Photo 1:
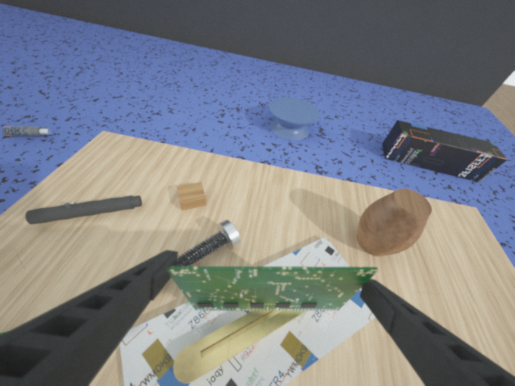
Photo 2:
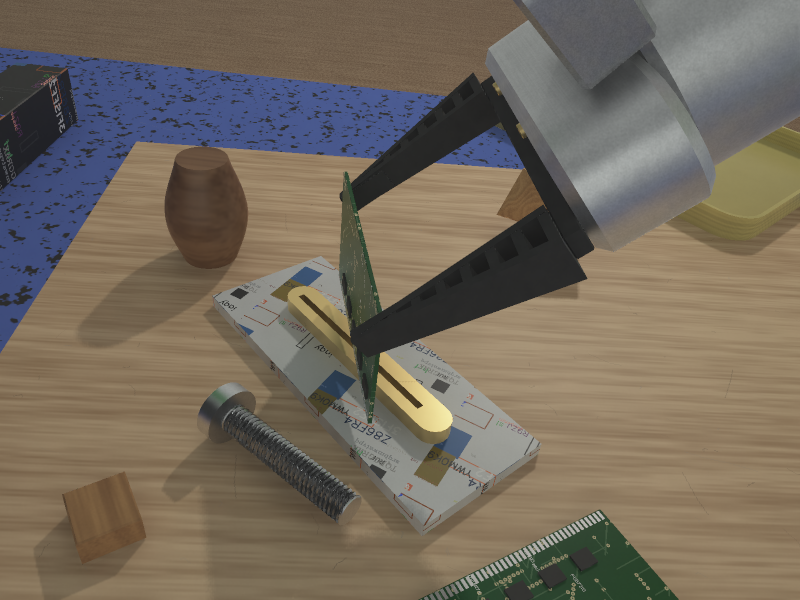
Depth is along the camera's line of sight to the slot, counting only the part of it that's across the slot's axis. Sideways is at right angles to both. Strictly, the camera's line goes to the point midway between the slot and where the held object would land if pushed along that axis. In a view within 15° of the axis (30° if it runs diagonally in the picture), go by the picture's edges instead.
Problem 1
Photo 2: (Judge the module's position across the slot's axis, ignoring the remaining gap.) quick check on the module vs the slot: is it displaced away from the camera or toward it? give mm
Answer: toward the camera, 2.8 mm
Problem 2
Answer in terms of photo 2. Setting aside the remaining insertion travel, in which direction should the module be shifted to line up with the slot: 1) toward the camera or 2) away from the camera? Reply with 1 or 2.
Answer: 2
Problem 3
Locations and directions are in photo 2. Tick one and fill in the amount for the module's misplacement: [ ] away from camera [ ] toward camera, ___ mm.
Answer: Toward camera, 2.8 mm
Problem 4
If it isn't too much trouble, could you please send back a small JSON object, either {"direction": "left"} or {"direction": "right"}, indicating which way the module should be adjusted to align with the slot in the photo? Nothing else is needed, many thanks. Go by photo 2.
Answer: {"direction": "right"}
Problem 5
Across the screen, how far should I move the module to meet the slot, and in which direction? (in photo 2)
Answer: 1.1 mm to the right
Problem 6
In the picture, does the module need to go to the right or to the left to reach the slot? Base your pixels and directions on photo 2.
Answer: It needs to go to the right.
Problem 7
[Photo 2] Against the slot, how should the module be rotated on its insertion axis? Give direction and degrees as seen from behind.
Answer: Anticlockwise 28°
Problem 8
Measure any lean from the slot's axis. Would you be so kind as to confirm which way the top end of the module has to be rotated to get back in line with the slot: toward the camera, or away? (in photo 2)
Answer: Away
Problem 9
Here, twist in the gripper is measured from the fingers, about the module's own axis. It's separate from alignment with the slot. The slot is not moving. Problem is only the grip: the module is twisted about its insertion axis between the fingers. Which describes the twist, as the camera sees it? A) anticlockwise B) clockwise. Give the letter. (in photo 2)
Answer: A
